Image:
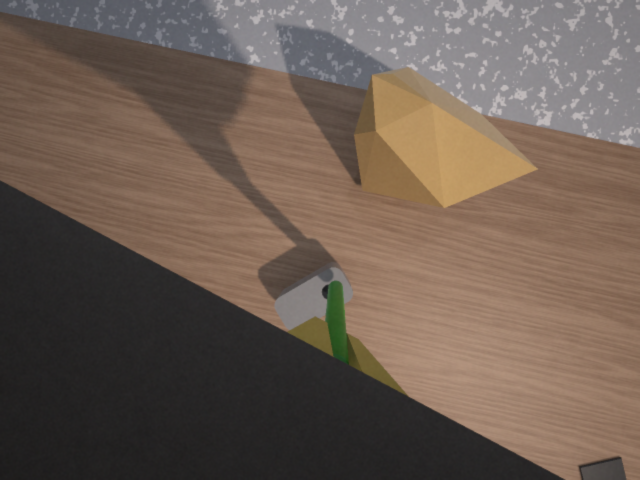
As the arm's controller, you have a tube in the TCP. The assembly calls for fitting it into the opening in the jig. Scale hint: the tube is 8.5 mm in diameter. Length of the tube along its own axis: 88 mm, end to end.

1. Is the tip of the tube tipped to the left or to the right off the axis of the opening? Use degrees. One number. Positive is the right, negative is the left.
1.3

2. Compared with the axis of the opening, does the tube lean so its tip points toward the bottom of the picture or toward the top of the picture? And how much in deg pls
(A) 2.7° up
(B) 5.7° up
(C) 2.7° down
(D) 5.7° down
A

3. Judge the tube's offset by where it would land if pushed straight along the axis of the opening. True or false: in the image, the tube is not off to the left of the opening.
True

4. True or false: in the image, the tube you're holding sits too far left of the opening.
False

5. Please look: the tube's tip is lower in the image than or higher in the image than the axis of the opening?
Higher

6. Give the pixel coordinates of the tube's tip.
(335, 287)

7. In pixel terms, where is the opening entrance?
(329, 292)

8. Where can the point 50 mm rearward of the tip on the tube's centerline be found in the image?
(335, 319)

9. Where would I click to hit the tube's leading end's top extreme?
(335, 280)

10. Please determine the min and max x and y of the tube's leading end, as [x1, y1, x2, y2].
[328, 280, 342, 294]

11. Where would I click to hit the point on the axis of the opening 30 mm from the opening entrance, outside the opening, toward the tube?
(329, 305)

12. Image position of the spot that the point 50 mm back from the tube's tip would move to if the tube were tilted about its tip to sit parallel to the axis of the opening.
(338, 314)

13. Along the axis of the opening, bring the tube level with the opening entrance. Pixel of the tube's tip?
(335, 284)

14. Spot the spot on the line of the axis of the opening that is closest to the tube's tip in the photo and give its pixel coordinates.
(329, 295)
